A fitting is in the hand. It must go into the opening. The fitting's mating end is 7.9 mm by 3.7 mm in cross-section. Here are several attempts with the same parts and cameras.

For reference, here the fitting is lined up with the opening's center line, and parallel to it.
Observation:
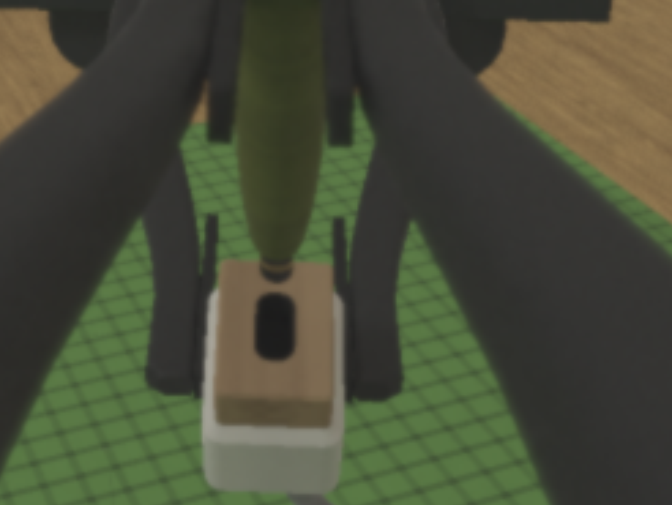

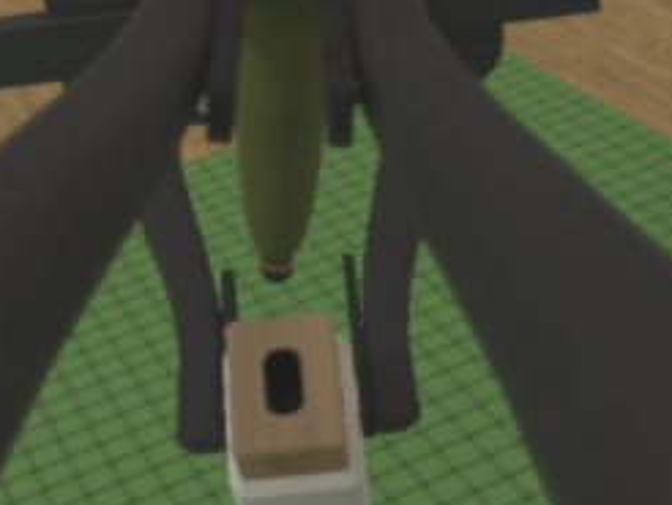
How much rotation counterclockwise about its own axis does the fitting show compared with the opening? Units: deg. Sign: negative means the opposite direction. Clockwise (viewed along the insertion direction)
-5

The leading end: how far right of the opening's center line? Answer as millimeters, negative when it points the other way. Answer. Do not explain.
3
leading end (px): [276, 260]
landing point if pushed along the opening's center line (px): [303, 377]

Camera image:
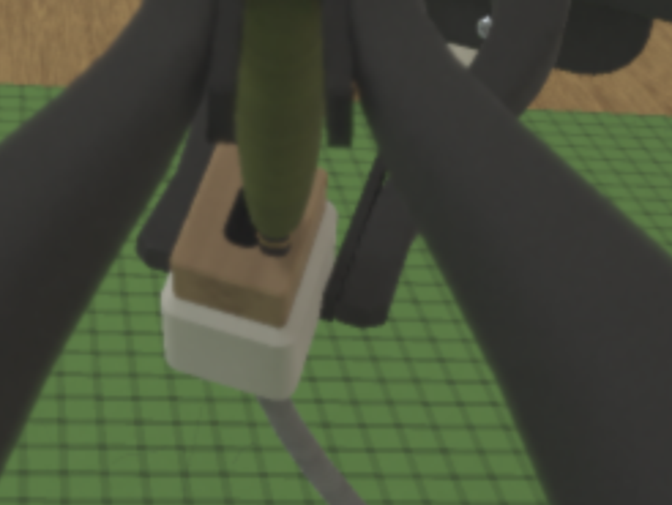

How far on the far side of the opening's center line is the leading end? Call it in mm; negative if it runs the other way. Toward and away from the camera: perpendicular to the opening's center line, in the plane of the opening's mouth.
-4

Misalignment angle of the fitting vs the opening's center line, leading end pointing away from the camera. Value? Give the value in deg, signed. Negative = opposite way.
4

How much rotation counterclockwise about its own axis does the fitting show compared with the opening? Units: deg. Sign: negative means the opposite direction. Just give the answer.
12

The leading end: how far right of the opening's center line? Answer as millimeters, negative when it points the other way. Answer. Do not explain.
3
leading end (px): [276, 233]
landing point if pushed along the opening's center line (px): [276, 244]

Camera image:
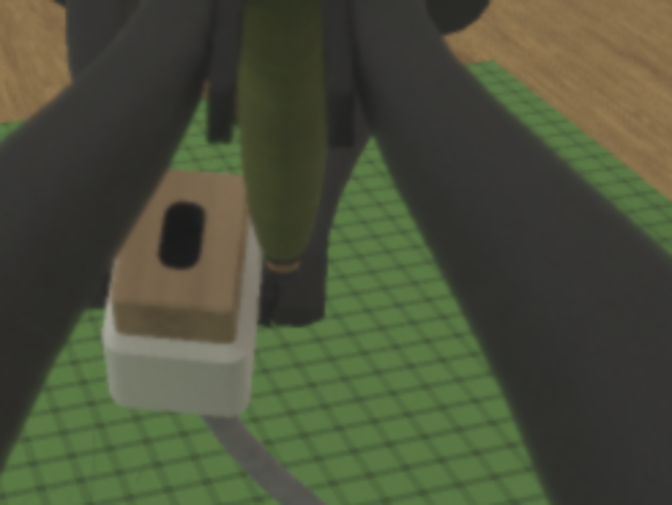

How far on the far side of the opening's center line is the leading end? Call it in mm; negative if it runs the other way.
-4

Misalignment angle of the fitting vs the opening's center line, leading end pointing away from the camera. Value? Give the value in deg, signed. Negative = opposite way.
0

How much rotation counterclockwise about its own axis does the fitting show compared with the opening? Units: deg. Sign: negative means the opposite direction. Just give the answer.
3

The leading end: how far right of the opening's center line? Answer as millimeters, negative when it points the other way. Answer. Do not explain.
12
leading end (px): [283, 260]
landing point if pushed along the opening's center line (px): [283, 261]
